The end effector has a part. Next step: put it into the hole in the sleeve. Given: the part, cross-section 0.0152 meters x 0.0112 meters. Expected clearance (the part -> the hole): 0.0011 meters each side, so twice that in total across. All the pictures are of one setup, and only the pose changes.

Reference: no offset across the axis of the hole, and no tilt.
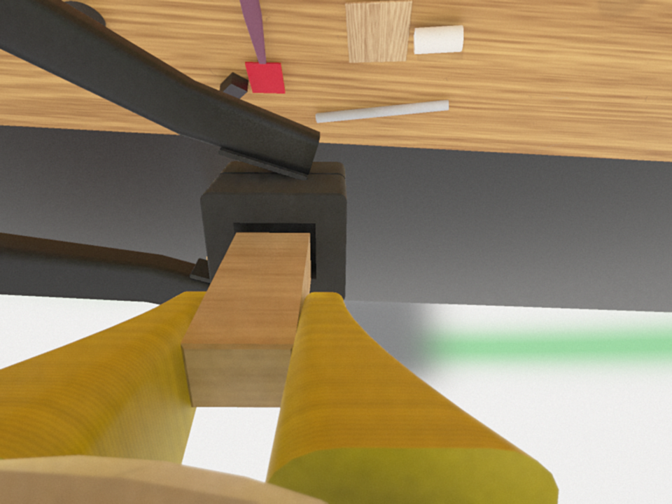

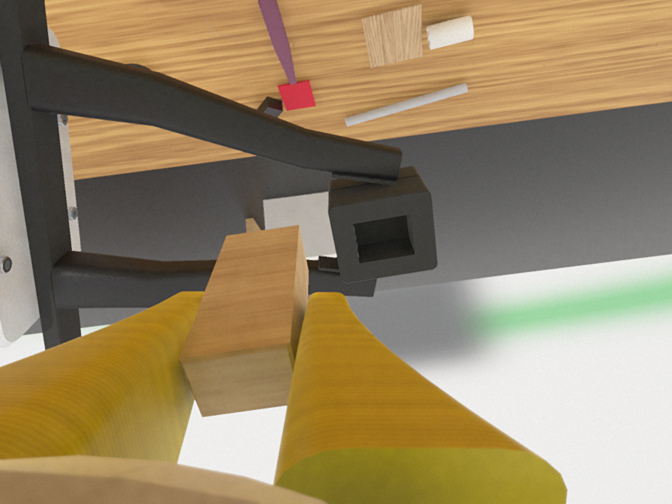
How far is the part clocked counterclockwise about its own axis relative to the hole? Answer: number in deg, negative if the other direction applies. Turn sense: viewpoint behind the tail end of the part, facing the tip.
-1.7
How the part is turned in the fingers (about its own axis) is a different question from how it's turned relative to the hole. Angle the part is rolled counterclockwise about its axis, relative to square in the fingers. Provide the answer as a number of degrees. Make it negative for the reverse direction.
8.7
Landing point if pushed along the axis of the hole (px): [285, 193]
